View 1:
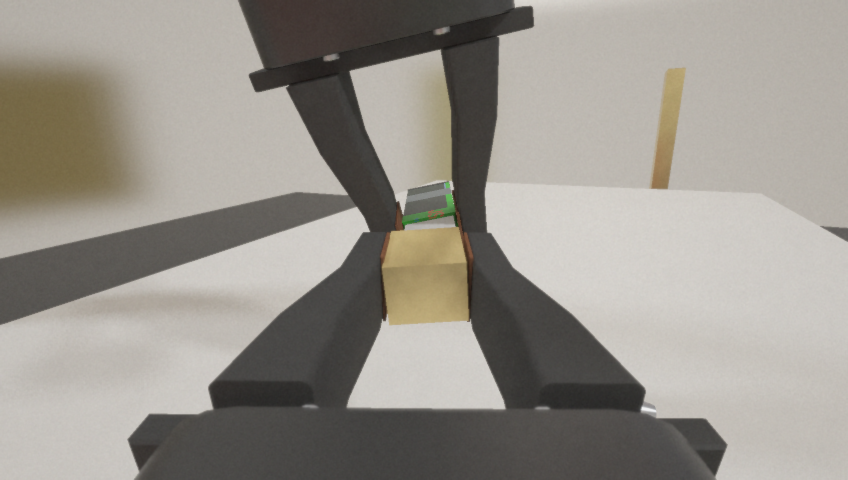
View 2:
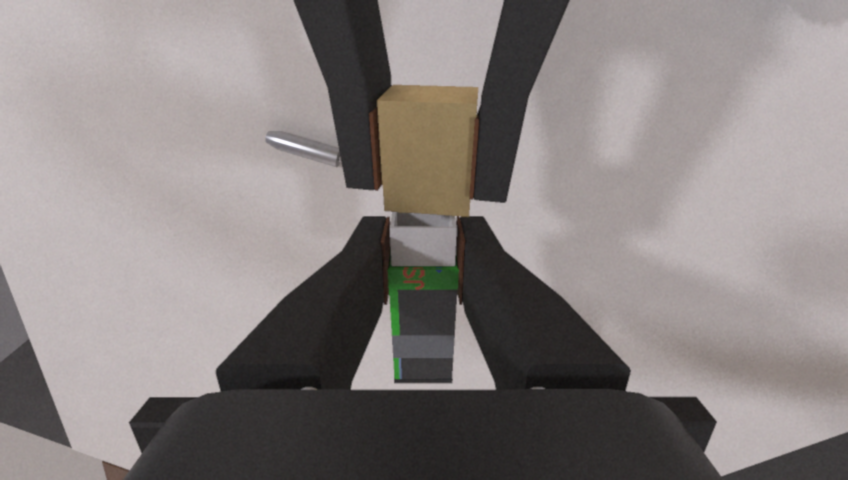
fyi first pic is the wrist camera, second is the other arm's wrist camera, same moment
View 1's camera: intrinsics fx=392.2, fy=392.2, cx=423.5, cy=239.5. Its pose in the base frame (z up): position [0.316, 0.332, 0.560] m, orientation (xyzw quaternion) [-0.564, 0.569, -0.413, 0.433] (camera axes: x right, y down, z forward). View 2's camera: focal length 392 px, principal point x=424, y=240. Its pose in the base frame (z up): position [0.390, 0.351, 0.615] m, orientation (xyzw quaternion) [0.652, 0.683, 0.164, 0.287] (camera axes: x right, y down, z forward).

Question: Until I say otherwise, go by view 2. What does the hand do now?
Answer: Twist the held part 8 deg anticlockwise, as seen from its back end. Move the held part 2 mm to the left and 2 mm away from the viewer. Then push it straight on.
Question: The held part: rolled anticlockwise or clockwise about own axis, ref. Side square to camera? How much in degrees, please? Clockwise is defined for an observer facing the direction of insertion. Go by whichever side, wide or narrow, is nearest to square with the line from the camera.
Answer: clockwise, 7 deg
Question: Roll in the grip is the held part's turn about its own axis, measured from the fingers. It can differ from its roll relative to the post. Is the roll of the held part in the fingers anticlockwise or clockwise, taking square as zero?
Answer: anticlockwise
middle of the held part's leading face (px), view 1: x=426, y=253
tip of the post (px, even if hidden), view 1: x=433, y=250
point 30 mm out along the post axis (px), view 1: x=434, y=287
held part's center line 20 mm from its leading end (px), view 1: x=426, y=278
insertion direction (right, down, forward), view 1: [0.01, -0.36, 0.93]
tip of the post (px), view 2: x=423, y=215
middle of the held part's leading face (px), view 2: x=430, y=199
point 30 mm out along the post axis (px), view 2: x=423, y=119
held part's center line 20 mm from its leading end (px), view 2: x=430, y=133
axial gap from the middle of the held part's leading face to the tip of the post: 7 mm
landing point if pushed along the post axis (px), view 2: x=430, y=219
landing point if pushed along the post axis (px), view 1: x=426, y=246
